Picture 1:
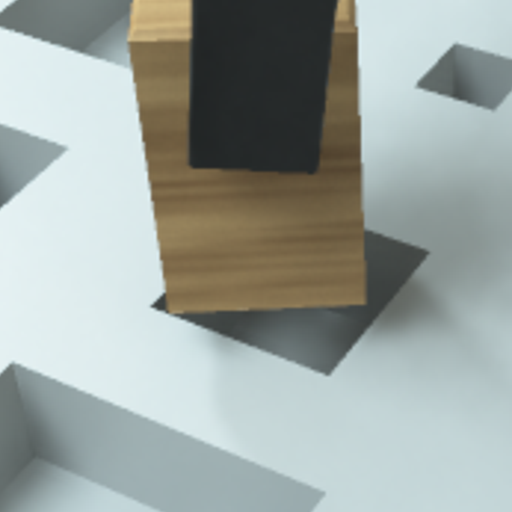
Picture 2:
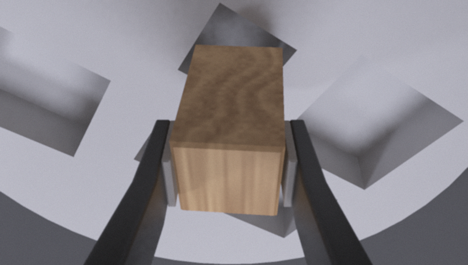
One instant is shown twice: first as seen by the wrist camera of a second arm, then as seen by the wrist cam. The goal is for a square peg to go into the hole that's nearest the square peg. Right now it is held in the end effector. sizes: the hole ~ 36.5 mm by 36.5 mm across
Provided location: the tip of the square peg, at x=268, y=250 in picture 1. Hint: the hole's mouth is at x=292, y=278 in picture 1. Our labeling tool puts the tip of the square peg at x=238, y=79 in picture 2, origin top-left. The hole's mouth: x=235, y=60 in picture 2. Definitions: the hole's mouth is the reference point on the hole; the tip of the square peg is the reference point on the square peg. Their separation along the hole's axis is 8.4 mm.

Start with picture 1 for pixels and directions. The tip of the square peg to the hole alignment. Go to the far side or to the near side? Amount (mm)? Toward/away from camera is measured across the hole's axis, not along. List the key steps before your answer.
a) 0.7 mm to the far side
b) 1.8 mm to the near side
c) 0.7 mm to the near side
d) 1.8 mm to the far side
Picture 1: tip at x=268, y=250, hole at x=292, y=278
Picture 2: tip at x=238, y=79, hole at x=235, y=60
Let g be the gap along the axis, d the offset away from picture 1's camera, and s the offset to the right in picture 1
s ≈ -3.9 mm
In picture 1 it looks 5.2 mm out along the axis: 0.76 g + 0.66 d + 0.01 s = 5.2
In picture 2 it looks 2.4 mm across the axis (right is positive): -0.99 d - 0.15 s = 2.4
Solving: g = 8.5 mm, d = -1.8 mm
Answer: d
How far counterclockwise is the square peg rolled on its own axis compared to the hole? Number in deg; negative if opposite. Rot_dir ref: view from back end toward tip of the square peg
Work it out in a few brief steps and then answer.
Across its tip, its midline runs from x=180, y=254 to x=355, y=246
Matched to the hole, that would run from x=195, y=224 to x=343, y=277
So it's rolled about 32° counterclockwise
Answer: 32
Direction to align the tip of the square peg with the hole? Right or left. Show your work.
Tip at x=268, y=250, hole at x=292, y=278
Gap along the axis ≈ 8.4 mm
Pushed straight in, it lands at x=270, y=287
Its miss has a component of 22.0 px left
Scale that way ≈ 5.63 px/mm
Offset = 22.0 / 5.63 = 3.9 mm
Answer: right
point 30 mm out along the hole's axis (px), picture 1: x=283, y=141
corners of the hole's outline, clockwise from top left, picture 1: x=260, y=192, x=430, y=251, x=328, y=376, x=149, y=306
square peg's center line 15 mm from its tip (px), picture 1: x=262, y=181
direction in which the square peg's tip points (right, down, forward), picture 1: [0.03, 0.70, 0.71]
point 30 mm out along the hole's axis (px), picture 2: x=229, y=105
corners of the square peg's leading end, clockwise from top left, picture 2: x=199, y=45, x=278, y=48, x=273, y=109, x=204, y=106
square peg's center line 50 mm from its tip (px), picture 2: x=228, y=173
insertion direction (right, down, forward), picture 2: [0.07, -0.68, 0.72]
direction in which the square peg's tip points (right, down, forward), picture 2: [0.07, -0.69, 0.72]
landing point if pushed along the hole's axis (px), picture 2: x=240, y=68
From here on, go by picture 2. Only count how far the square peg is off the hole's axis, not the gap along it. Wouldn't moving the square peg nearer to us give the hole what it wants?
Yes
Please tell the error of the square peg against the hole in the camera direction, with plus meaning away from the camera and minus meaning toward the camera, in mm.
+3.6 mm
